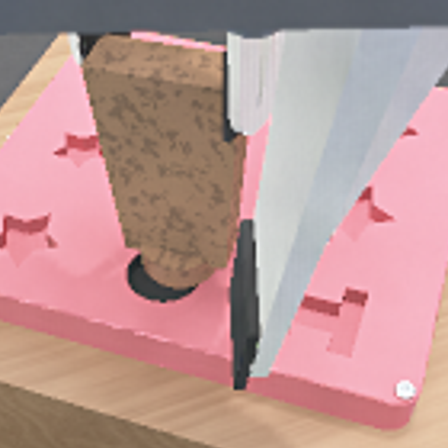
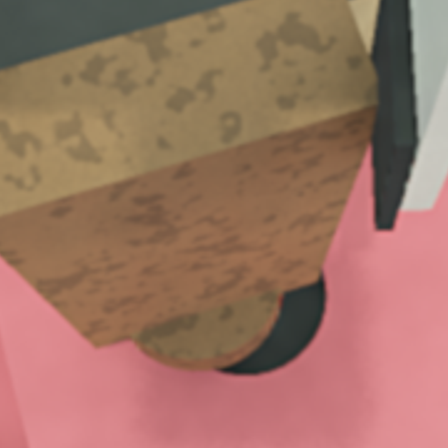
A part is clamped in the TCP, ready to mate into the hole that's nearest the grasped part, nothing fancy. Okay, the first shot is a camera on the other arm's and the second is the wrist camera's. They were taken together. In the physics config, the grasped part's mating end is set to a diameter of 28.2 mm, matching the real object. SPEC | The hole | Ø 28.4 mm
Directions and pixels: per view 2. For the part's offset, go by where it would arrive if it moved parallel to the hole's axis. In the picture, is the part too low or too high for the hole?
It's too low in the picture.
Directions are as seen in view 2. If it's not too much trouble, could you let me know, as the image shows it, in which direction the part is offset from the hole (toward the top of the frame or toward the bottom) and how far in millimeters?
Toward the bottom of the frame, 1.4 mm
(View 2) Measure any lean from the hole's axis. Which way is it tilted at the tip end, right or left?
left
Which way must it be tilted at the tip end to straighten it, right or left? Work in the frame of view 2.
right
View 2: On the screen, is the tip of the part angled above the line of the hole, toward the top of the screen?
No
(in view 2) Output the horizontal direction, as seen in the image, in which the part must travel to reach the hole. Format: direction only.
right
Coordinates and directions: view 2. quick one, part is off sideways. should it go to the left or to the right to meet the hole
to the right
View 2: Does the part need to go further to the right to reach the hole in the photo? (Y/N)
Y
